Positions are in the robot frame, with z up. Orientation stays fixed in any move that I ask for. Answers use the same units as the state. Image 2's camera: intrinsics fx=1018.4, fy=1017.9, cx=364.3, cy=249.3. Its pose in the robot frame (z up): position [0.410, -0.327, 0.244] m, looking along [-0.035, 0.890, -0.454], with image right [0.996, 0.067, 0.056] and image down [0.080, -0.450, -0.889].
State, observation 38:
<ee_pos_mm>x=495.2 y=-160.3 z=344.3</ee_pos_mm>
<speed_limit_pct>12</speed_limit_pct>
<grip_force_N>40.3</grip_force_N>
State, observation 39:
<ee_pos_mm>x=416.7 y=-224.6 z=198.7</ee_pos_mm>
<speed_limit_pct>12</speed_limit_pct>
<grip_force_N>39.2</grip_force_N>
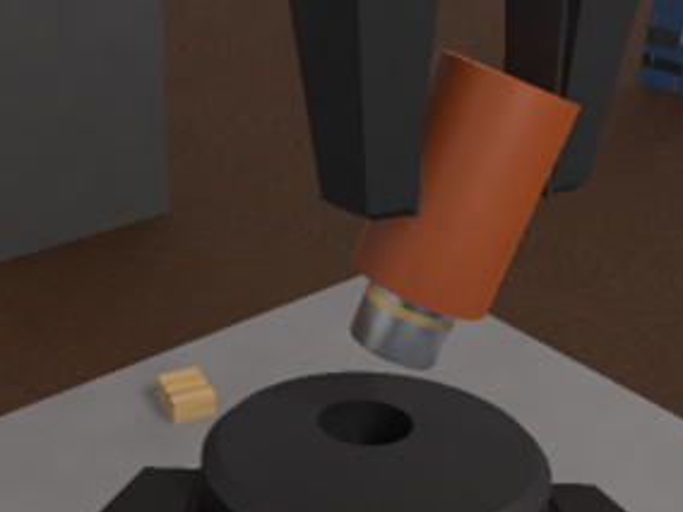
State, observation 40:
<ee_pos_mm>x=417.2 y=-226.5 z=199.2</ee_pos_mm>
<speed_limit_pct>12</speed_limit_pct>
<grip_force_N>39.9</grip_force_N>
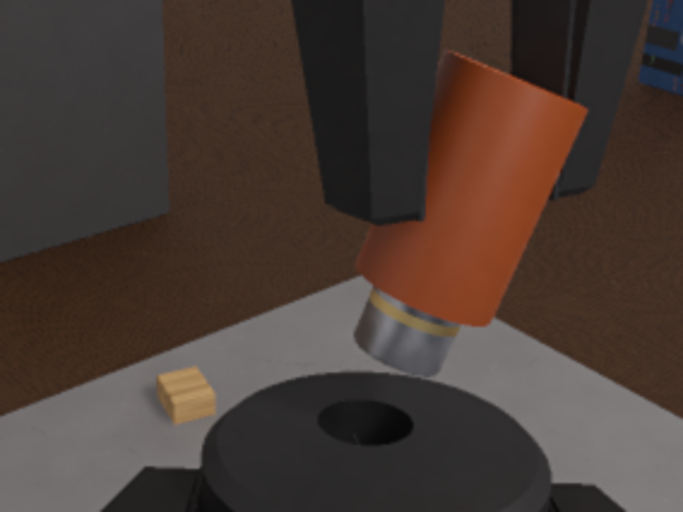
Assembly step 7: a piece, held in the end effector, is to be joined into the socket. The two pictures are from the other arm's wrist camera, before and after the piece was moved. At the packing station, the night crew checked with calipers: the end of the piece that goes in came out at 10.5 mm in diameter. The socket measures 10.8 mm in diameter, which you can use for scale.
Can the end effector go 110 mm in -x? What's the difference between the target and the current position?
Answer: x=-110.0 y=0.0 z=0.0
